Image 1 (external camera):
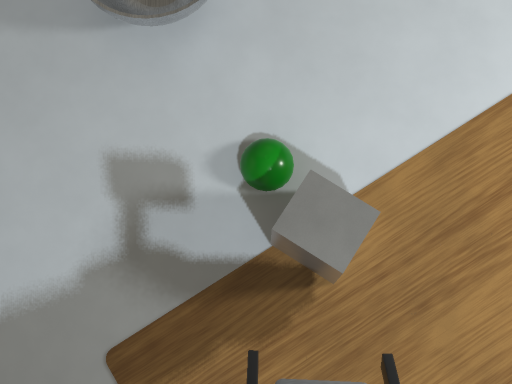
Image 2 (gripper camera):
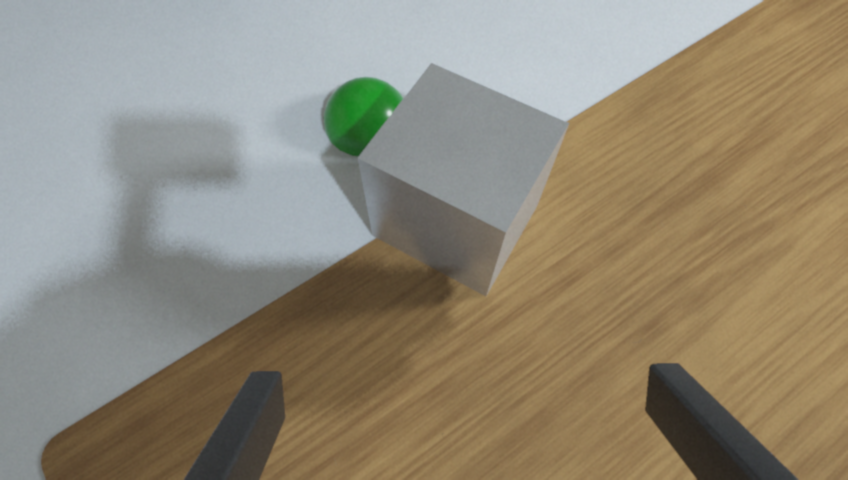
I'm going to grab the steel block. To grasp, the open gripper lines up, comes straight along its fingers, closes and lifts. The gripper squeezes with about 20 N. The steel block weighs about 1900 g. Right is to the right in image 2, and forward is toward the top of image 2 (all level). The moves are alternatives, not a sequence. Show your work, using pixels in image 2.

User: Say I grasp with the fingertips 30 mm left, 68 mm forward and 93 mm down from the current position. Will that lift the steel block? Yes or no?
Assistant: Open fingertips: (283, 271) and (468, 268)
Their height above the table: 20 mm
Way in: a finger hits the steel block at (487, 263).
Answer: No

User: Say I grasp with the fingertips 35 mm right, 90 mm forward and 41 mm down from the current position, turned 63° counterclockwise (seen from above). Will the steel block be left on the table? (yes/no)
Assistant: Open fingertips: (503, 251) and (579, 85)
Their height above the table: 73 mm
Way in: clear.
Between the pads: nothing. They close 4 mm short of it.
Answer: yes

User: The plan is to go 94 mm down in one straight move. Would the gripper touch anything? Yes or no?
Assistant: Path of the gripper's tip: (465, 390) to (447, 435)
Height above the table: 113 mm to 19 mm
Nothing is in the way.
Answer: No
